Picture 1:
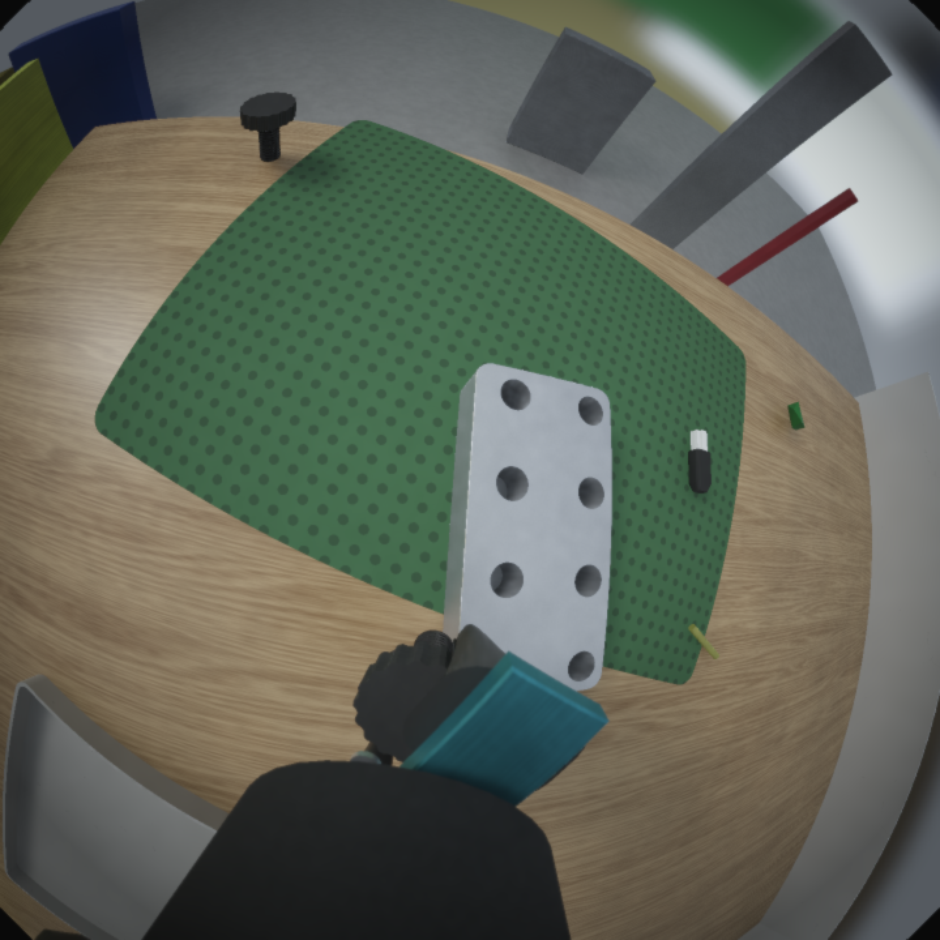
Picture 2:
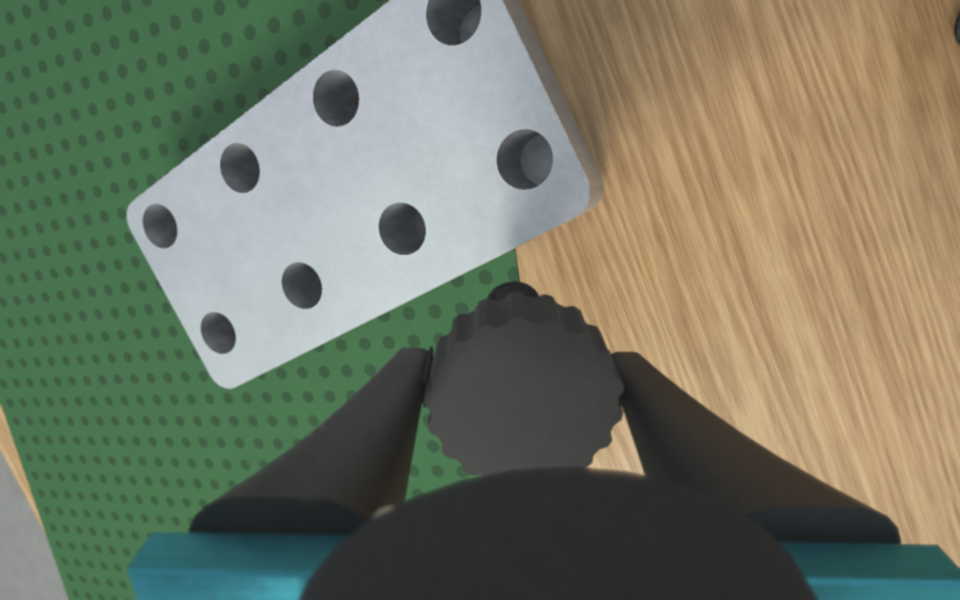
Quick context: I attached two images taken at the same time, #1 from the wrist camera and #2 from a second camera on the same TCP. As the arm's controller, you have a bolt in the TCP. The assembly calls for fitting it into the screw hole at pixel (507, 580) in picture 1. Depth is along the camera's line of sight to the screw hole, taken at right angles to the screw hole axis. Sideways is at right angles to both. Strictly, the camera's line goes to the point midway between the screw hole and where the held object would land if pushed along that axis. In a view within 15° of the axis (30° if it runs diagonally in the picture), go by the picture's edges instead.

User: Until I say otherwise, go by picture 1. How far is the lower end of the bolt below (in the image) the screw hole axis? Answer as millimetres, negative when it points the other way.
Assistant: 39.3
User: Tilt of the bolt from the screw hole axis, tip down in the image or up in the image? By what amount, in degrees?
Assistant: up, 18°
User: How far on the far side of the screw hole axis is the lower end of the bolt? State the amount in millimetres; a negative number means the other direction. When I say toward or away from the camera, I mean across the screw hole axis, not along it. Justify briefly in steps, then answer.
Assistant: Picture 1: tip at (433, 647), screw hole at (507, 580)
Picture 2: tip at (513, 306), screw hole at (401, 229)
Let g be the gap along the axis, d the offset away from picture 1's camera, and s the offset downward in picture 1
s ≈ 39.3 mm
In picture 1 it looks -22.0 mm out along the axis: 0.4 g + 0.88 d - 0.25 s = -22.0
In picture 2 it looks -24.0 mm out along the axis: 0.47 g - 0.17 d - 0.86 s = -24.0
Solving: g = 13.6 mm, d = -20.0 mm
Answer: -20.0
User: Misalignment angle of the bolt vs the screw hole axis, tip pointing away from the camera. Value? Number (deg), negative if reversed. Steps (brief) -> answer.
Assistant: Tip at (433, 647)
30 mm back along its center line: (426, 685)
If it were straight, that would be at (454, 669)
The difference has a component of 14.8 px closer to the camera
At about 2.92 px/mm, that's 14.8 / 2.92 = 5.1 mm
Its rear end leans asin(5.1 / 30) = 10° that way, so its tip points farther from the camera
Answer: 10
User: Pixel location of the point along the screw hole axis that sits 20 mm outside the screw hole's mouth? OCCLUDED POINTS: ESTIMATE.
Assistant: (526, 584)
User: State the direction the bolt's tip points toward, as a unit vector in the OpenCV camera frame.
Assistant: [0.00, 0.00, 1.00]
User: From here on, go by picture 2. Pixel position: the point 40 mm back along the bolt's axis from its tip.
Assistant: (521, 383)
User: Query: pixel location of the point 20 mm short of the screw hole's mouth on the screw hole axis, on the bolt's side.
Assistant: (368, 237)
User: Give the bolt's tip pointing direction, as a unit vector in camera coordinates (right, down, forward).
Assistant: [0.00, -0.40, 0.92]
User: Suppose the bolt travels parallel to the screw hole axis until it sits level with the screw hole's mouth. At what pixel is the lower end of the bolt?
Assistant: (527, 295)
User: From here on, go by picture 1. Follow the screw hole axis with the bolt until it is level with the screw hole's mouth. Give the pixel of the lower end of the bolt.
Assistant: (426, 638)
